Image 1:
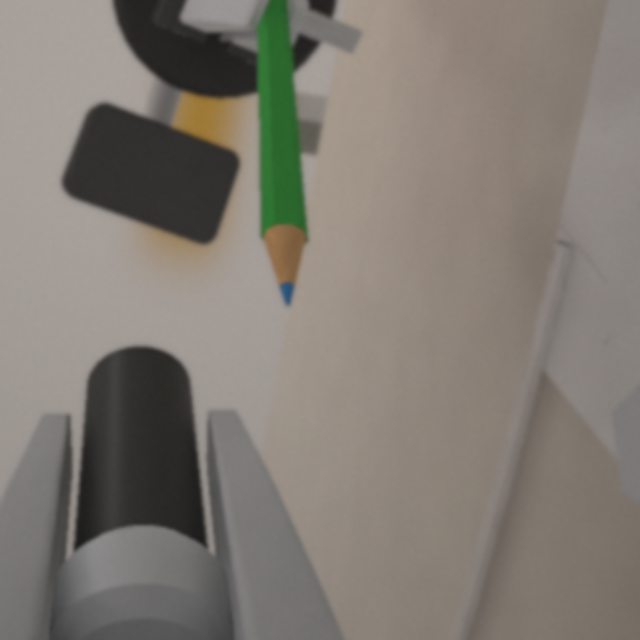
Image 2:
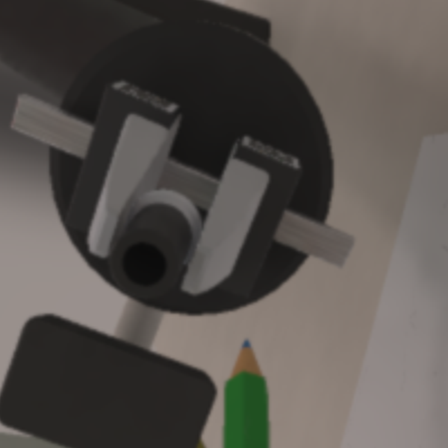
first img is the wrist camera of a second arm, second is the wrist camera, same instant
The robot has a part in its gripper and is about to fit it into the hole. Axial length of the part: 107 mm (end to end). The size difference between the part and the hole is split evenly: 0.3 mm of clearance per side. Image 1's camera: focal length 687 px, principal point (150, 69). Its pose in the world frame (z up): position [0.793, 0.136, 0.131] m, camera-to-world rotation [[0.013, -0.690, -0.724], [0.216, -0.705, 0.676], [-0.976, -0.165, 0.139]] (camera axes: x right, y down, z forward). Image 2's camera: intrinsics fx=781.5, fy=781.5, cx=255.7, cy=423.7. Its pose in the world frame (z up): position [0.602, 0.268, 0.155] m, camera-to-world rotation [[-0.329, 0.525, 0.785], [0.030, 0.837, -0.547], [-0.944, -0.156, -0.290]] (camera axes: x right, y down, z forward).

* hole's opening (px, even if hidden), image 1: (138, 385)
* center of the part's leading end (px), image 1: (287, 304)
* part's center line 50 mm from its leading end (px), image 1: (276, 94)
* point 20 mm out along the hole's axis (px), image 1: (137, 285)
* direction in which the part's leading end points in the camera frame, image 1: [-0.12, 0.56, -0.82]
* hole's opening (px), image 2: (144, 264)
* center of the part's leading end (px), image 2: (246, 340)
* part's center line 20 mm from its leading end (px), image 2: (246, 422)
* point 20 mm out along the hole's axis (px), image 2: (125, 298)
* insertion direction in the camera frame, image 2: [0.02, -0.45, 0.89]
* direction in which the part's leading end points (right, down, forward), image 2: [-0.01, -0.70, 0.72]
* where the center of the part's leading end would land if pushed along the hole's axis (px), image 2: (248, 316)
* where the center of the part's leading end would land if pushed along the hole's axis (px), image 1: (309, 371)
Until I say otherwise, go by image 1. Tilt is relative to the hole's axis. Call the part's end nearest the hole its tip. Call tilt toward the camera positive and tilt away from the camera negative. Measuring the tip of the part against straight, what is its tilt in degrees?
-14°
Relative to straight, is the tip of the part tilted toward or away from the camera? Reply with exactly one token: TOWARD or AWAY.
AWAY
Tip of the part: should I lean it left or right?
Right.
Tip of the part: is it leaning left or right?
Left.
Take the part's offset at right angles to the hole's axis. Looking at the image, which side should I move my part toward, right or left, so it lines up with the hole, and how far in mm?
Left, 21.1 mm
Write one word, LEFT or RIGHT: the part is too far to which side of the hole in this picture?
RIGHT
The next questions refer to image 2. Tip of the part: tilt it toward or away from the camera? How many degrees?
Away, 16°
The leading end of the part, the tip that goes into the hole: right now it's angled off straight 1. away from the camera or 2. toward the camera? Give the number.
2
